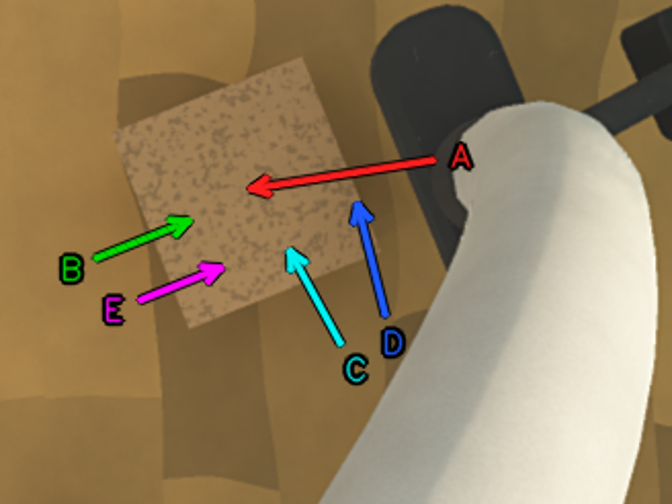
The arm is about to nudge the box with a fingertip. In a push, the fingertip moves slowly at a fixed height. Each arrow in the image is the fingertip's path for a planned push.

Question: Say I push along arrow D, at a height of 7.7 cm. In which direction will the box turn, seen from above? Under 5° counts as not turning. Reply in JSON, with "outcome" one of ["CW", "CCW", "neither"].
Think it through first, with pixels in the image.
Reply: The push goes from [385, 314] to [357, 204].
In the image, it goes mostly up.
The center of mass is at [244, 195].
The push's line passes right of the center of mass.
Pushing up, right of the center of mass, turns it counterclockwise.
Answer: {"outcome": "CCW"}
